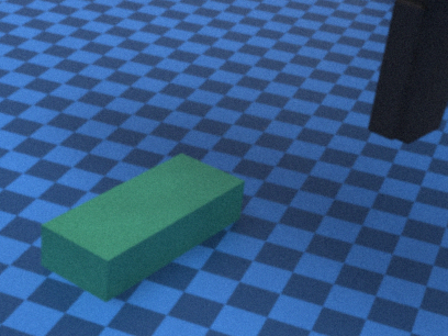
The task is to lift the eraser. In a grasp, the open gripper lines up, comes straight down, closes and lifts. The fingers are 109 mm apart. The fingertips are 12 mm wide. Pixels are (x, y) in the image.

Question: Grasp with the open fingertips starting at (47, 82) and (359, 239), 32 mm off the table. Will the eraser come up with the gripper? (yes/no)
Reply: no
